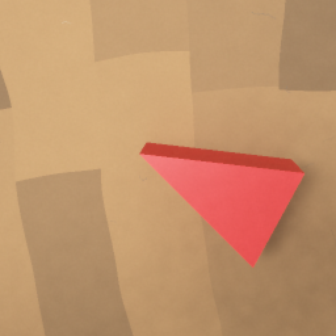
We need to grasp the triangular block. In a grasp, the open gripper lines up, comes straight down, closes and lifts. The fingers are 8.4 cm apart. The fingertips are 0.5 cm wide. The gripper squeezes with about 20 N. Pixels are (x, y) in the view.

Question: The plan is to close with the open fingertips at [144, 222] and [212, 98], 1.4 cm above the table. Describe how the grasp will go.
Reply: It's held firmly, and lifts cleanly.
